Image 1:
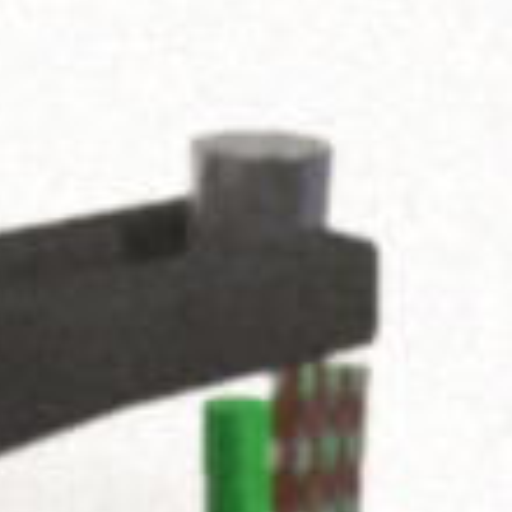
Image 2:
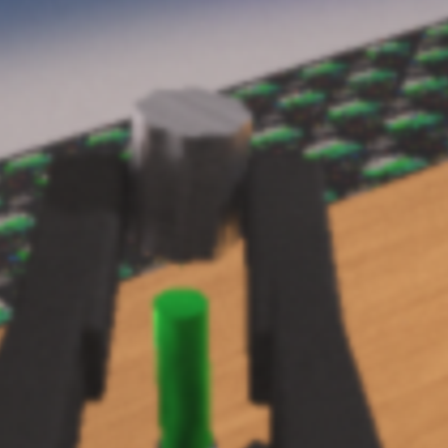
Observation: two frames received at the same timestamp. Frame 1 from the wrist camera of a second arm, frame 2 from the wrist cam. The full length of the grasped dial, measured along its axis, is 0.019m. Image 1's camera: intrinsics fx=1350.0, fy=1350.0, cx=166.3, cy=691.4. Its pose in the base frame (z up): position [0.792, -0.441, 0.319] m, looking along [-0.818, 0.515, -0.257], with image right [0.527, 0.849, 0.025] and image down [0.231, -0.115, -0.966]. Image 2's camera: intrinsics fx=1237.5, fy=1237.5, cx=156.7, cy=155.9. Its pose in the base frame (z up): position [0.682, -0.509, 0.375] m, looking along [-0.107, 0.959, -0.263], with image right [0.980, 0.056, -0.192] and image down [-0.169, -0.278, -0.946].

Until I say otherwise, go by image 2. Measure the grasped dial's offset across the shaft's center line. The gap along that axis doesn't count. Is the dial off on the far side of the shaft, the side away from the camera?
Yes
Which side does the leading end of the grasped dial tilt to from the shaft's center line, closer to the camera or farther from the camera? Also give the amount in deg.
0°
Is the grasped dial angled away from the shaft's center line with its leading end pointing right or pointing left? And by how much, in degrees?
Left, 6°
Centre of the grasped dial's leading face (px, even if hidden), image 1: (253, 321)
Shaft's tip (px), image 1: (232, 402)
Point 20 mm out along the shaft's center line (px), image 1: (229, 216)
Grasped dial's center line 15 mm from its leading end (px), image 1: (260, 179)
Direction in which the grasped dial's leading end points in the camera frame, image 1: [-0.02, 0.83, 0.55]
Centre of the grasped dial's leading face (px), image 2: (181, 237)
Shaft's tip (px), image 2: (180, 302)
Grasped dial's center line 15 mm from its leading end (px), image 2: (190, 136)
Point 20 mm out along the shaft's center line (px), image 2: (174, 171)
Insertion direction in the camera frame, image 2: [0.04, 0.90, 0.44]
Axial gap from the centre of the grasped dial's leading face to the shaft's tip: 8.7 mm
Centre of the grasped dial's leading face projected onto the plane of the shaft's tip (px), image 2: (183, 291)
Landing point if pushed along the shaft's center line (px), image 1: (254, 399)
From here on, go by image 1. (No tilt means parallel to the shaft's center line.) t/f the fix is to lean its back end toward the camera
false
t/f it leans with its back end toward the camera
true
